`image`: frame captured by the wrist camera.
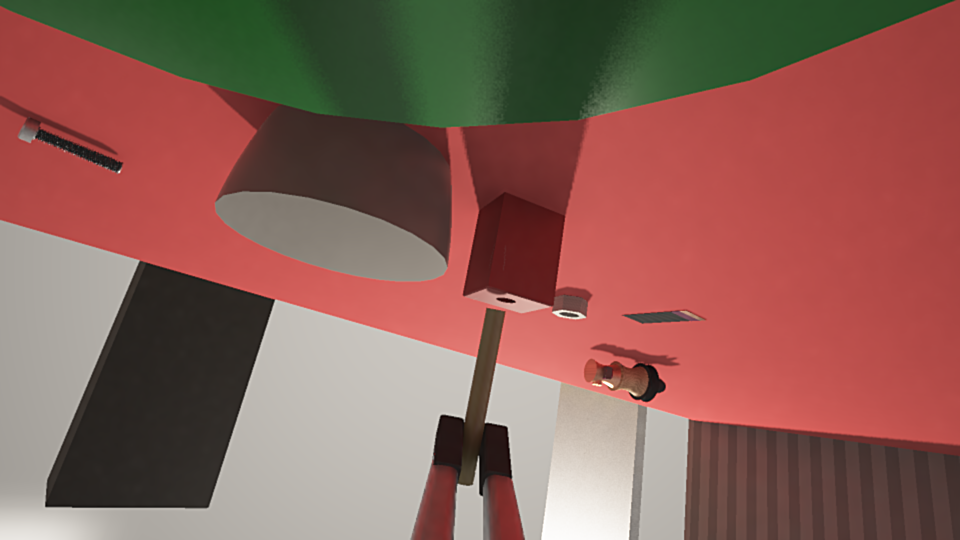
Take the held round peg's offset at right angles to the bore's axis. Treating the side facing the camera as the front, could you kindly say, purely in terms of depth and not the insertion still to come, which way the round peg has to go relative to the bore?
Toward the back

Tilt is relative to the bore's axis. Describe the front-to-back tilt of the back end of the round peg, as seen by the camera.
Leaning away from the camera

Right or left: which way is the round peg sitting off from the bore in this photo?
left

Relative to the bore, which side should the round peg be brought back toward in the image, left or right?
Right

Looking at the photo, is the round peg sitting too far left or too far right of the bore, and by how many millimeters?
Too far left, 3 mm
